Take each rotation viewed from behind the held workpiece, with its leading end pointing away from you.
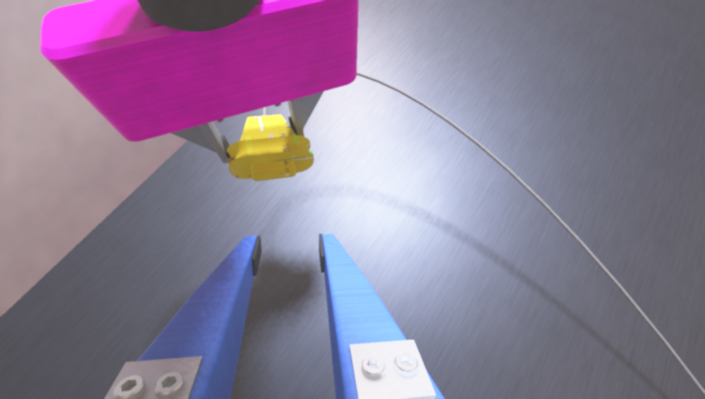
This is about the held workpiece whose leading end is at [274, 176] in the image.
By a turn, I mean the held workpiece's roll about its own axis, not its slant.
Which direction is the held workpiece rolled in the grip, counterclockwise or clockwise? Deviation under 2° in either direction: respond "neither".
Counterclockwise

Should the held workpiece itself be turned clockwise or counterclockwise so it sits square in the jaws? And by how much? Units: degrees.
Clockwise, 9°
